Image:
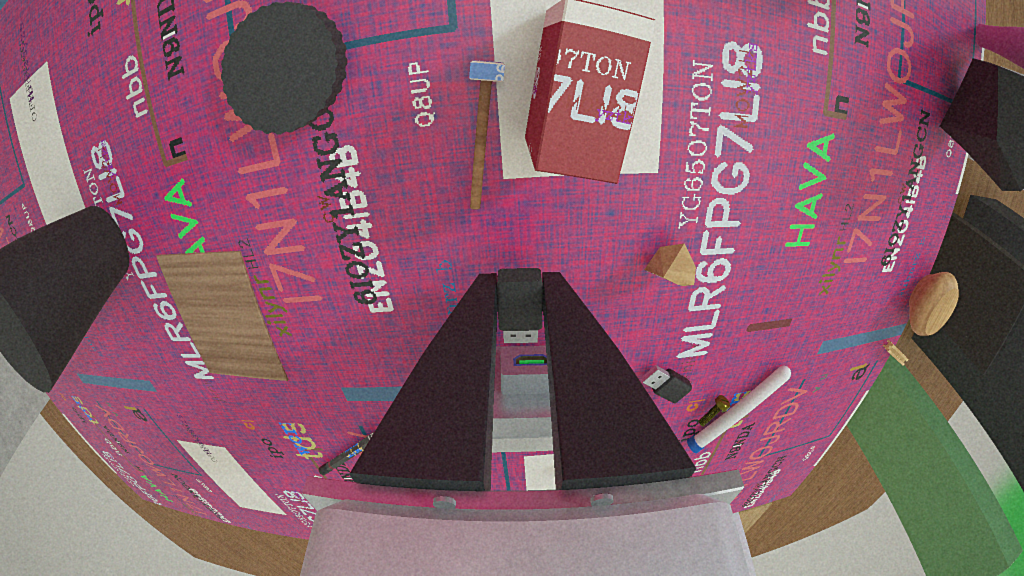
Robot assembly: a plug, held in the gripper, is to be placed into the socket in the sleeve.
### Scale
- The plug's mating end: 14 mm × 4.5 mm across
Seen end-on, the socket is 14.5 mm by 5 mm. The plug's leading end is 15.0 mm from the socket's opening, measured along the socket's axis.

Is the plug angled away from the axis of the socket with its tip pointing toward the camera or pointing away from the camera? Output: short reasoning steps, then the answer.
If it were straight, the plug would be seen about 49° from end-on
It's seen about 47° from end-on
Its back end leans 49 - 47 = 2° toward the camera, so its tip points away from the camera
=> Away

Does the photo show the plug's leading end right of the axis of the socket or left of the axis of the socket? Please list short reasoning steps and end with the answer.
Tip at [520, 339], socket at [531, 359]
Gap along the axis ≈ 15.0 mm
Pushed straight in, it lands at [519, 365]
Its miss has a component of 11.8 px left
Scale that way ≈ 2.24 px/mm
Offset = 11.8 / 2.24 = 5.3 mm
=> Left

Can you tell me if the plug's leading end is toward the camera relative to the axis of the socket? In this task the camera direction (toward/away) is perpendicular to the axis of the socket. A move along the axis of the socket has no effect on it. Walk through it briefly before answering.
Tip at [520, 339], socket at [531, 359]
Gap along the axis ≈ 15.0 mm
Pushed straight in, it lands at [519, 365]
Its miss has a component of 5.7 px toward the camera
Scale that way ≈ 1.55 px/mm
Offset = 5.7 / 1.55 = 3.7 mm
=> Yes

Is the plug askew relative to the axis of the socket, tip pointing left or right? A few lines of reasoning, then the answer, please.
Tip at [520, 339]
30 mm back along its center line: [519, 281]
If it were straight, that would be at [522, 279]
The difference has a component of 3.1 px left
At about 2.66 px/mm, that's 3.1 / 2.66 = 1.2 mm
Its back end leans asin(1.2 / 30) = 2° that way, so its tip points right
=> Right
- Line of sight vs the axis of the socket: 46 degrees
